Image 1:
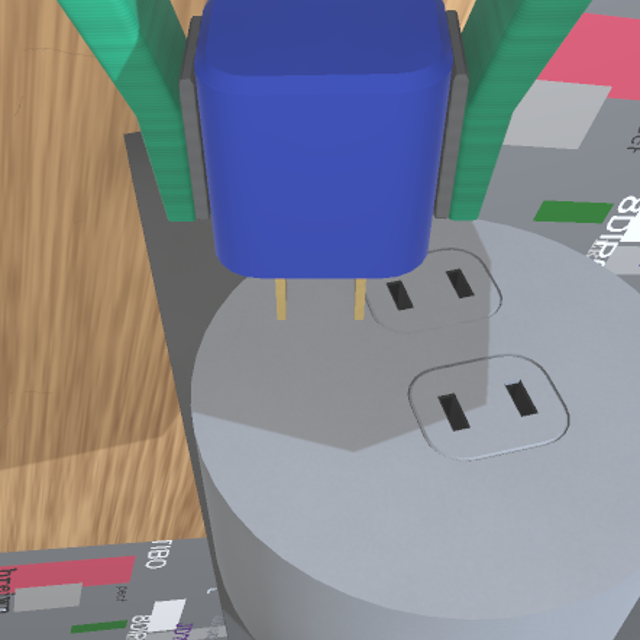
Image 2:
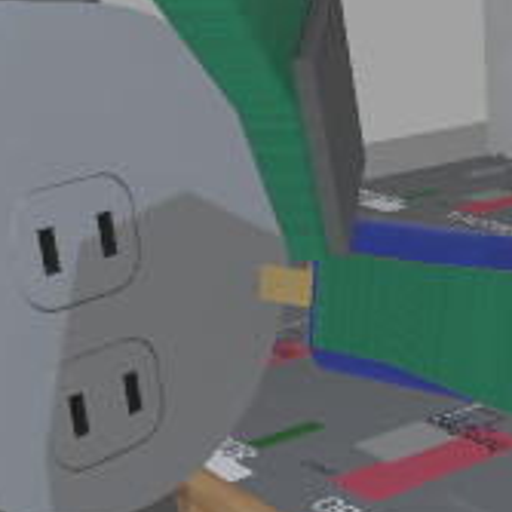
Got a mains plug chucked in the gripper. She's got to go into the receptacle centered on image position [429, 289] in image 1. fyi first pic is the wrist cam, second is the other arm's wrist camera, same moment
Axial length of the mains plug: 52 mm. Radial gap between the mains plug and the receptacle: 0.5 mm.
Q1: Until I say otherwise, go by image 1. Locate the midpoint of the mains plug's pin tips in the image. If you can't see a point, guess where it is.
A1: (320, 307)

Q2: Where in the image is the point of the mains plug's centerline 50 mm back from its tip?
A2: (322, 32)

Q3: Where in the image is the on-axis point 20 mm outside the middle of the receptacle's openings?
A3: (440, 213)

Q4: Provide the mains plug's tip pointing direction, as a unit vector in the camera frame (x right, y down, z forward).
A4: [0.05, 0.65, 0.76]

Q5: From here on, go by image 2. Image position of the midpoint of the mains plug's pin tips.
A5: (285, 281)

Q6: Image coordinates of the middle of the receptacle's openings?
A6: (106, 403)

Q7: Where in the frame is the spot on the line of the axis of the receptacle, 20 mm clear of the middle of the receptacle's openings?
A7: (182, 424)

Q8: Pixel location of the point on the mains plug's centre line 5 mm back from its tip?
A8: (305, 284)

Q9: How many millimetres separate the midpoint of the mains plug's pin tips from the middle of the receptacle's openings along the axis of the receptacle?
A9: 21.4 mm

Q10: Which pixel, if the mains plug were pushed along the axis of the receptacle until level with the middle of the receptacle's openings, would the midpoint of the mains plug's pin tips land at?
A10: (203, 266)

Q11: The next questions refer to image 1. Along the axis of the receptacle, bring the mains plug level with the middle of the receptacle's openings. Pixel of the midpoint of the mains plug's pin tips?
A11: (319, 387)

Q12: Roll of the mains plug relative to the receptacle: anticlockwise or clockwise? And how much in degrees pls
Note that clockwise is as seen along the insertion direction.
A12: clockwise, 15°

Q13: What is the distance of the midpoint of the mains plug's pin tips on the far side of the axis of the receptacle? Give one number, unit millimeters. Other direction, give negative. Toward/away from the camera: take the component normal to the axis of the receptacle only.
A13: -27.5

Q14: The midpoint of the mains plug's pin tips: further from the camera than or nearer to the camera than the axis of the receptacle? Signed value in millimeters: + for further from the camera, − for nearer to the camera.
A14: -27.5

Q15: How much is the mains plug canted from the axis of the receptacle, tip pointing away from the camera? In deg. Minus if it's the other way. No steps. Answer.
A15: 0

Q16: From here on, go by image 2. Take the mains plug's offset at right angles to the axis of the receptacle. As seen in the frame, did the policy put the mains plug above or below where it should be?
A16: Above

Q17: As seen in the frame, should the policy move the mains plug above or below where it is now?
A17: Below
